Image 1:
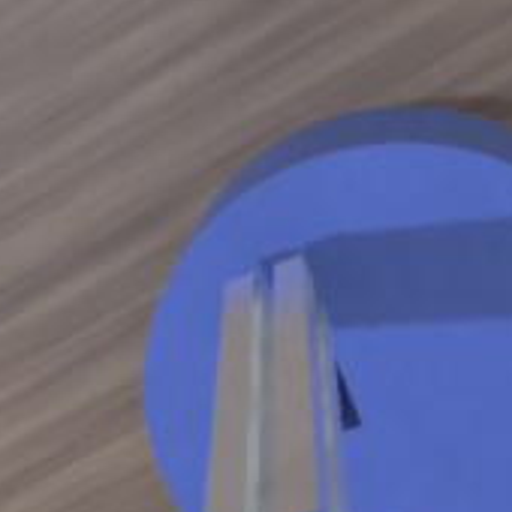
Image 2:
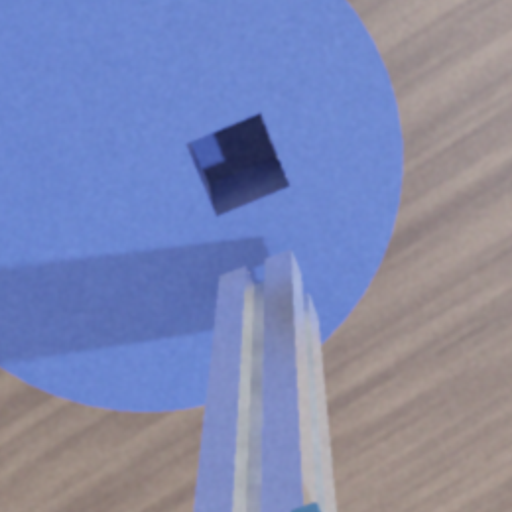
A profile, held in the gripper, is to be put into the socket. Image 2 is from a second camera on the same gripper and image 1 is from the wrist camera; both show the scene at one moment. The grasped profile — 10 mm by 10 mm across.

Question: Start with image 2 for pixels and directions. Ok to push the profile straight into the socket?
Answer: No. Swing the profile's tail end 5 deg right, pivoting on its tip. Shift the profile 0.0035 m left and 0.0159 m up in the image. Then guide it straight in.
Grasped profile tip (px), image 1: (278, 305)
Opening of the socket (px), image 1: (309, 402)
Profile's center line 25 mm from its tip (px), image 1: (279, 379)
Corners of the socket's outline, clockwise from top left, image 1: (256, 379), (333, 353), (362, 425), (286, 449)
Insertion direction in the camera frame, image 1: [0.11, -0.36, 0.92]
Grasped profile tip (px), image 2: (269, 296)
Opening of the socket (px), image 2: (238, 165)
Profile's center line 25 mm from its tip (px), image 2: (268, 363)
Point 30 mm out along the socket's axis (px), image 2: (257, 220)
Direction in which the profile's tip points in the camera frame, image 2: [0.02, -0.35, 0.94]
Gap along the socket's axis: 0.0076 m
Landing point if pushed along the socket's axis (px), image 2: (264, 280)
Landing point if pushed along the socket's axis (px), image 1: (284, 285)
